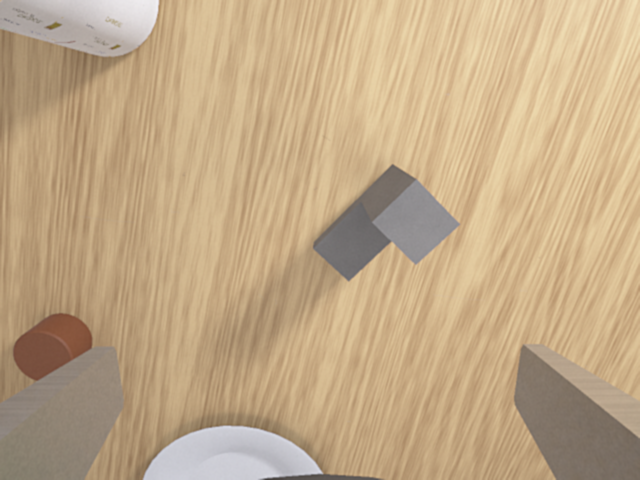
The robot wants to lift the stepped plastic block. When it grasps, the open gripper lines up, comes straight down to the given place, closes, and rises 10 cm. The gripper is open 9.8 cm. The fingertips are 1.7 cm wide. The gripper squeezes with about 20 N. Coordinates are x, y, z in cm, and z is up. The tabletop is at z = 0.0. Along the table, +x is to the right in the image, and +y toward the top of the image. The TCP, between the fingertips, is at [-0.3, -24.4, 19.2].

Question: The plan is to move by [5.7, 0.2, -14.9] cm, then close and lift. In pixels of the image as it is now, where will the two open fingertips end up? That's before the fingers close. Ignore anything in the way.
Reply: [332, 222] and [501, 221]

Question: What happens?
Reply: It's held firmly, and lifts cleanly.

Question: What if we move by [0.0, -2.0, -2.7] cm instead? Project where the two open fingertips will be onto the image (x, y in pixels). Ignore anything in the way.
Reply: [165, 383] and [471, 381]

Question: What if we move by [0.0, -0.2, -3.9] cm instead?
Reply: [172, 314] and [464, 312]

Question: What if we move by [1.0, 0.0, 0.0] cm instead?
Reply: [160, 375] and [557, 373]

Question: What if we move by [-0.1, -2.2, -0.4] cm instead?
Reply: [134, 440] and [497, 437]

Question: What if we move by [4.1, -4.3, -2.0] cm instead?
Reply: [293, 455] and [598, 453]

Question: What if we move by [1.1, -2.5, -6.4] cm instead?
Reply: [224, 336] and [465, 335]

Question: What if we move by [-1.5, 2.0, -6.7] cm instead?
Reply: [151, 229] and [406, 228]
